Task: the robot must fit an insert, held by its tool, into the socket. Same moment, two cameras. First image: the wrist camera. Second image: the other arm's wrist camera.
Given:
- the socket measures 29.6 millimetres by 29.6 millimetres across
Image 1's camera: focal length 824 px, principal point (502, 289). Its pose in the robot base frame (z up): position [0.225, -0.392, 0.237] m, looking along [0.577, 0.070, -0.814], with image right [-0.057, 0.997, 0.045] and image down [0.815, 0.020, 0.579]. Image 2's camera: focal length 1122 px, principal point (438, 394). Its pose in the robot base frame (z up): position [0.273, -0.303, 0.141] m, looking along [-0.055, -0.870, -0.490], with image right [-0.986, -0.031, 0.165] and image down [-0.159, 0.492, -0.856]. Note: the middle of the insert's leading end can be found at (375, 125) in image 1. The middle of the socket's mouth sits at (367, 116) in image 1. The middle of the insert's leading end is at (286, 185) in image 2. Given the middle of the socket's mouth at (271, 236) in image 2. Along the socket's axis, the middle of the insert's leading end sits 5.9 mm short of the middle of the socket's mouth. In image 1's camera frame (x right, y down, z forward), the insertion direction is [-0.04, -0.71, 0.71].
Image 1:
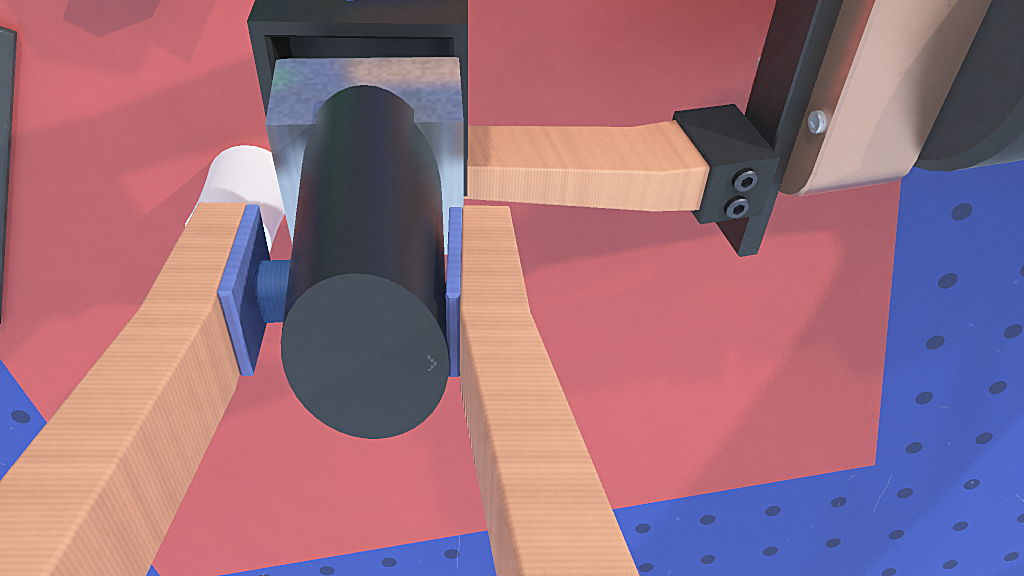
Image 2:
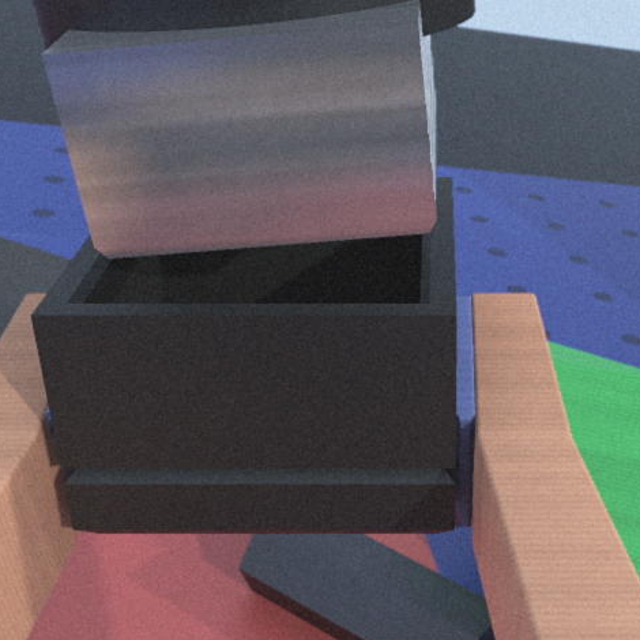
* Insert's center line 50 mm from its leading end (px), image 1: (367, 364)
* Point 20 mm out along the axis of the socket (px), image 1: (357, 186)
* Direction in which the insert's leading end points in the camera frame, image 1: [-0.08, -0.76, 0.64]
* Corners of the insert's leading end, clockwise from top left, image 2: (172, 148), (430, 126), (429, 233), (108, 258)
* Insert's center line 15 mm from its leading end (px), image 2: (259, 22)
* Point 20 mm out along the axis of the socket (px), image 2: (254, 26)
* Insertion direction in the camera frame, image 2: [0.00, 0.87, 0.49]
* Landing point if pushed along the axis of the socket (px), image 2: (290, 244)
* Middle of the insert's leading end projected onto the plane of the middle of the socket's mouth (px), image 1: (378, 106)

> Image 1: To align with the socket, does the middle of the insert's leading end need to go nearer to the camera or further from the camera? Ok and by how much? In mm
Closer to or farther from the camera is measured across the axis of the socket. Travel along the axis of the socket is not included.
Further, 2.5 mm

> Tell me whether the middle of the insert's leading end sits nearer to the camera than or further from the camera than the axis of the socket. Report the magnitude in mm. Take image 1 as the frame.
Nearer, 2.5 mm

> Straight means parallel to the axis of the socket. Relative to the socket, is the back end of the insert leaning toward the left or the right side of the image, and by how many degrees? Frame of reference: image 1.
Toward the right side, 3 degrees

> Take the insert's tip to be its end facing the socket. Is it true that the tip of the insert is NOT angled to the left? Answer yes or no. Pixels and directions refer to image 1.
no

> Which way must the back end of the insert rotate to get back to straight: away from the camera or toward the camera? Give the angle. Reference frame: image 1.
Toward the camera, 4°

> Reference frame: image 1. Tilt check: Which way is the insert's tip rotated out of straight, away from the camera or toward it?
The tip is rotated 4° toward the camera.

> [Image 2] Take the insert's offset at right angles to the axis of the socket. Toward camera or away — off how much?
2.4 mm toward the camera.

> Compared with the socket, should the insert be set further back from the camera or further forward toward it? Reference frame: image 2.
Further back
